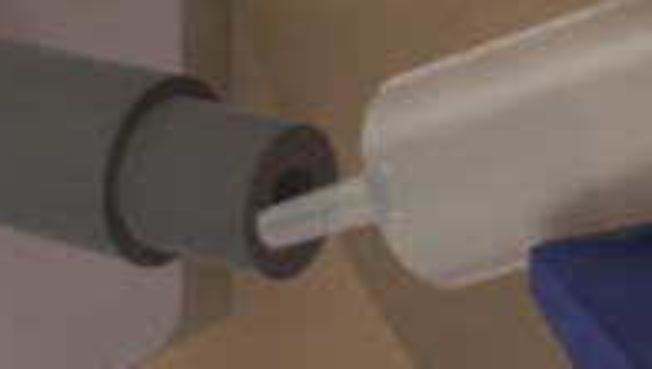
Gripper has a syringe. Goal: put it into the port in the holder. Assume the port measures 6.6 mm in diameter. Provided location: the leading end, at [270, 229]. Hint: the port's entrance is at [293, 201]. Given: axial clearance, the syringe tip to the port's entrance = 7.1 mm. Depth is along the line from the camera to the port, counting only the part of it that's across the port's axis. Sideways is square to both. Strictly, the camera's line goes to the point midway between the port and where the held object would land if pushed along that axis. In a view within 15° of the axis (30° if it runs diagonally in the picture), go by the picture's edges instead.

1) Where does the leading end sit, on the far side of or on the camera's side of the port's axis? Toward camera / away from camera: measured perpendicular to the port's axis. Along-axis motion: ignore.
Camera's side

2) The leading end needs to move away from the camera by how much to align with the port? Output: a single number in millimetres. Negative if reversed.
11.9

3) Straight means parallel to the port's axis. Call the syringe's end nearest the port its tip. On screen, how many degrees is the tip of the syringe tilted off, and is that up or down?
23°, down

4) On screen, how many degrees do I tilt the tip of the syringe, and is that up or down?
23°, up

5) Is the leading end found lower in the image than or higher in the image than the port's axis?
Lower

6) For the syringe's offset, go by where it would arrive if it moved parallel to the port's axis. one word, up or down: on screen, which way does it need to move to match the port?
up

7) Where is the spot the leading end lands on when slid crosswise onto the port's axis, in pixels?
[356, 216]

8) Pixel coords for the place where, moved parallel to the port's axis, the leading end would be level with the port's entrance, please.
[205, 212]
